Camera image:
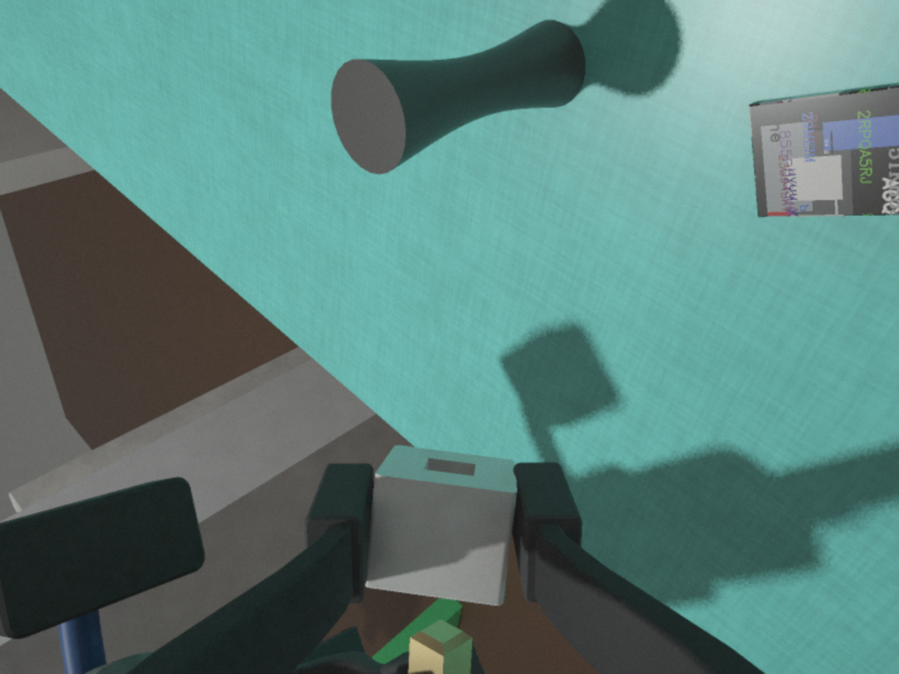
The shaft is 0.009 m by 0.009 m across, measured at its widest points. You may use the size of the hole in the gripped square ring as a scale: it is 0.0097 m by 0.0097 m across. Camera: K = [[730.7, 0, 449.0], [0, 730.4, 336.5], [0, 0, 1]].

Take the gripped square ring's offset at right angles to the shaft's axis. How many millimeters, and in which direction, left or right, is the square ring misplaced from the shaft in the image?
1 mm, left
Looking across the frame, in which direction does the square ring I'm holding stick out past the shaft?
To the left.
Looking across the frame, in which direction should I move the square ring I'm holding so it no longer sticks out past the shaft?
To the right.
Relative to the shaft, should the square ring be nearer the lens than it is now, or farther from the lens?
Farther
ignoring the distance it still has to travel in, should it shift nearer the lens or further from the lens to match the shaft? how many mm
further from the lens, 1 mm
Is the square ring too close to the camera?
Yes.
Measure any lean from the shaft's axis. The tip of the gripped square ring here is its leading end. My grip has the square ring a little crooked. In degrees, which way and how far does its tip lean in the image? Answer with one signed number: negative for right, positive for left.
3.5°
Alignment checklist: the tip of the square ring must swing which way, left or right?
right
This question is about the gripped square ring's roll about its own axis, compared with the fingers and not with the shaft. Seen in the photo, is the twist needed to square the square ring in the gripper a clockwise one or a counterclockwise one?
It's a counterclockwise twist.
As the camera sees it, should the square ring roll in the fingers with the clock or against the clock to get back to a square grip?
against the clock
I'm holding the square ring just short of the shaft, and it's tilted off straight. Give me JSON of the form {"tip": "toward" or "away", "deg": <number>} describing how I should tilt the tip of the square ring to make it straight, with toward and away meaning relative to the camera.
{"tip": "away", "deg": 5.9}
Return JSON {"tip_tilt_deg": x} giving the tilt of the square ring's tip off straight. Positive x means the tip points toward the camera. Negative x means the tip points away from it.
{"tip_tilt_deg": 5.9}
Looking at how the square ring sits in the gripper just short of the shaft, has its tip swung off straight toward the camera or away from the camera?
Its tip has swung 5.9° toward the camera.
